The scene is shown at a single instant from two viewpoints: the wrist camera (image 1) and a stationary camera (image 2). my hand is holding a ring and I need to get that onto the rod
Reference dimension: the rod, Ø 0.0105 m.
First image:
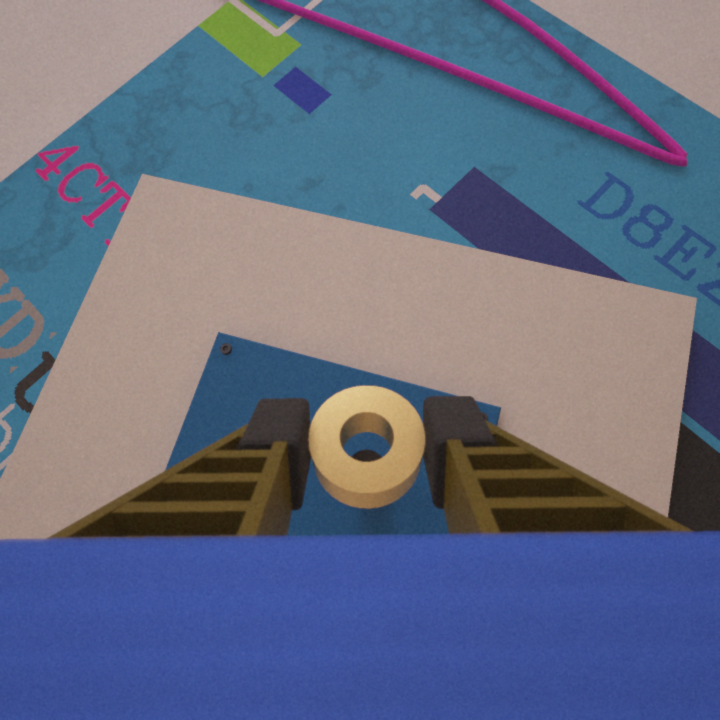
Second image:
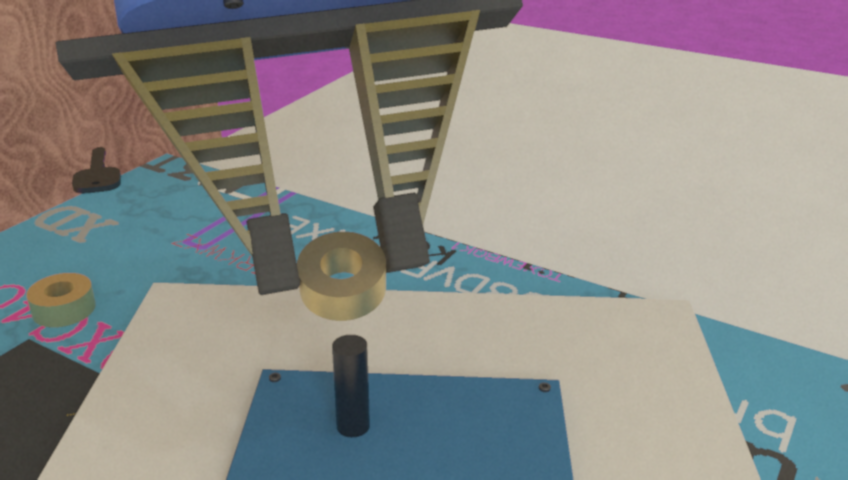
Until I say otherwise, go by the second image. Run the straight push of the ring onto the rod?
Not yet. Tilt the ring's top 16.2° further from the camera, pivoting on its lower end. Move the ring 1 mm to the right and 2 mm further from the camera. Then slide it straight on.
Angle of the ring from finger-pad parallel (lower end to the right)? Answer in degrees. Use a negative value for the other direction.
0.0
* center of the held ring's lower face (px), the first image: (367, 455)
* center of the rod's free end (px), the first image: (366, 469)
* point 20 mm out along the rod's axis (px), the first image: (361, 462)
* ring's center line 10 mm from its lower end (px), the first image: (366, 436)
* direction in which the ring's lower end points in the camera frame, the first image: [0.02, 0.54, 0.84]
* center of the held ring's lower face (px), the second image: (343, 287)
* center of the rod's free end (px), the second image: (349, 344)
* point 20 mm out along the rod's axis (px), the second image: (347, 287)
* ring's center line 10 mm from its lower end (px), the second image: (341, 263)
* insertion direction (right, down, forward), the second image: [-0.01, 0.87, 0.50]
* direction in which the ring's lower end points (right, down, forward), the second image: [-0.02, 0.69, 0.72]
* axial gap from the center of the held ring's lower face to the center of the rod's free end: 21 mm
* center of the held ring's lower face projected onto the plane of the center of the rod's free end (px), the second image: (345, 348)
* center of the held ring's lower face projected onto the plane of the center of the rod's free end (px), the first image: (371, 464)
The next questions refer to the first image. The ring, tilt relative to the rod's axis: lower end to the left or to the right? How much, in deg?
left, 2.9°
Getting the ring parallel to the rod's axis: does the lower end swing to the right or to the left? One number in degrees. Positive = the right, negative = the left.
2.9
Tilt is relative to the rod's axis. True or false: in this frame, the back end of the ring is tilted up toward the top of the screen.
True
